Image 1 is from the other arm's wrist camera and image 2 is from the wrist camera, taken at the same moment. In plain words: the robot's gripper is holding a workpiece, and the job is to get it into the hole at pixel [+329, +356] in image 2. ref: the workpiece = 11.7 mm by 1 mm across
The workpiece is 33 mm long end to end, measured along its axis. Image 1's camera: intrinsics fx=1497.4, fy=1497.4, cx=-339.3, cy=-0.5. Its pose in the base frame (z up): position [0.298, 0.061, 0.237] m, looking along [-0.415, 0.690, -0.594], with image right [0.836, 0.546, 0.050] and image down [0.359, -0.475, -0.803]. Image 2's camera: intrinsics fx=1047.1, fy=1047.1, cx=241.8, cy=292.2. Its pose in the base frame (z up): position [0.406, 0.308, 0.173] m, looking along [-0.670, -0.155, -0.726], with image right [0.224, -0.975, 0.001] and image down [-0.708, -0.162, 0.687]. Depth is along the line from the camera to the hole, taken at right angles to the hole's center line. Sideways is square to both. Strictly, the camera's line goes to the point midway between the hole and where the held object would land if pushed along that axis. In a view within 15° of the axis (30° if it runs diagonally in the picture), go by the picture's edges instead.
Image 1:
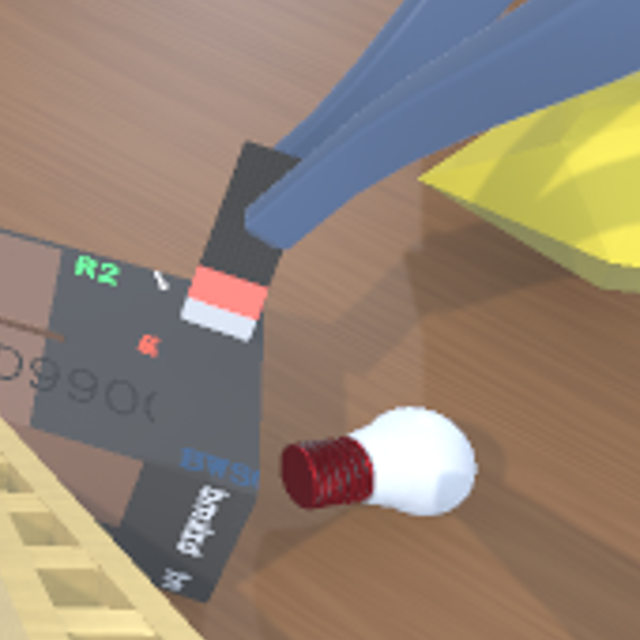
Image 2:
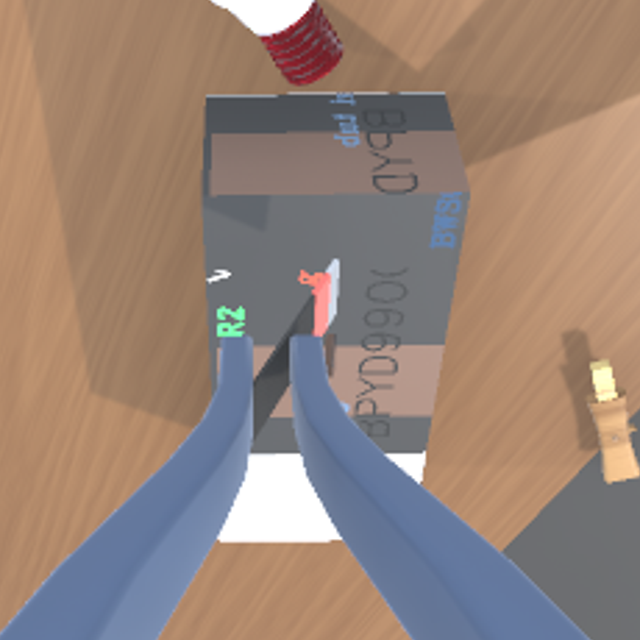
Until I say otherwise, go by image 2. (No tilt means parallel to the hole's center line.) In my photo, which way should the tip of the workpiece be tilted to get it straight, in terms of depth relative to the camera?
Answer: Toward the camera

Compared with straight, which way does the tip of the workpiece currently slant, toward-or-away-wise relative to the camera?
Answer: Away from the camera

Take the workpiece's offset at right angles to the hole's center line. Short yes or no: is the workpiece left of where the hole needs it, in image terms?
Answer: No

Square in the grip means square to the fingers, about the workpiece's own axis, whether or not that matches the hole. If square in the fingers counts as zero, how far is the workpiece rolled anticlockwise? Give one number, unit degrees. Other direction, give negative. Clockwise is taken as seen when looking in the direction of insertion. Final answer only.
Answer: -1

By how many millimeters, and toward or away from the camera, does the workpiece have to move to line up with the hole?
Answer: 29.4 mm away from the camera.
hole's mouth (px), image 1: (29, 328)
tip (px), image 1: (213, 328)
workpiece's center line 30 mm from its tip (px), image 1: (273, 169)
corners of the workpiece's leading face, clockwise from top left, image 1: (179, 315), (247, 339), (248, 341), (180, 317)
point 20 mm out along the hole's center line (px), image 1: (52, 250)
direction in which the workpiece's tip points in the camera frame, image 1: [-0.26, 0.94, 0.22]
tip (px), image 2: (335, 287)
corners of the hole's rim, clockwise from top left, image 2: (326, 334), (335, 334), (332, 377), (324, 378)
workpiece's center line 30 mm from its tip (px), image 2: (260, 400)
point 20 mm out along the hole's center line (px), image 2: (336, 436)
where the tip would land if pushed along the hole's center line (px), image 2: (331, 243)
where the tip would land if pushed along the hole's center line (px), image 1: (196, 371)
